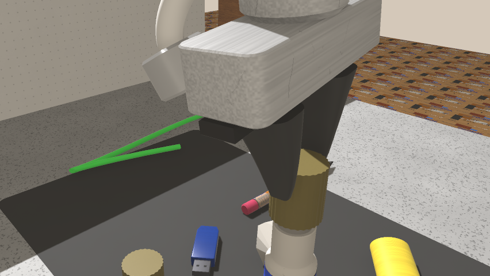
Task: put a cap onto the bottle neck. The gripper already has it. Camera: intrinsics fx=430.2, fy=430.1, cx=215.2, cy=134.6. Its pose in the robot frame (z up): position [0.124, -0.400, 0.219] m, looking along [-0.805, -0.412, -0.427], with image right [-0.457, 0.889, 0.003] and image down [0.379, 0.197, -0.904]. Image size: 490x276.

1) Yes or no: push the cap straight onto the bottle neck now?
Yes. It's lined up and straight, so push it straight on.
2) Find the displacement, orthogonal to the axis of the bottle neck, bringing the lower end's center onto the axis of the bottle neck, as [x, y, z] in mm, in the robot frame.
[0.0, 0.1, 0.0]
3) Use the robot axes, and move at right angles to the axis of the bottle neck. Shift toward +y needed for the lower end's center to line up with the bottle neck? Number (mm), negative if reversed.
+0.1
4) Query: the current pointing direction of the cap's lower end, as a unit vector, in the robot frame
[-0.01, 0.00, -1.00]
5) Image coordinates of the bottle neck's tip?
[294, 223]
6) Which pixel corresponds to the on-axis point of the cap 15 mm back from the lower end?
[297, 187]
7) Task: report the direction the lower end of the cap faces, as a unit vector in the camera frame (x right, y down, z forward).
[0.00, 0.90, 0.43]
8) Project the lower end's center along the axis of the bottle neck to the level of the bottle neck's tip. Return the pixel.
[294, 223]
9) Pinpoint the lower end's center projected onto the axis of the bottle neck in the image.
[295, 213]
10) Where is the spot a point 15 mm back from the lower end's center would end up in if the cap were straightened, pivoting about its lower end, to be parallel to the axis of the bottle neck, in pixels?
[298, 187]
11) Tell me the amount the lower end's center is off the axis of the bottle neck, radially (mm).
0.1
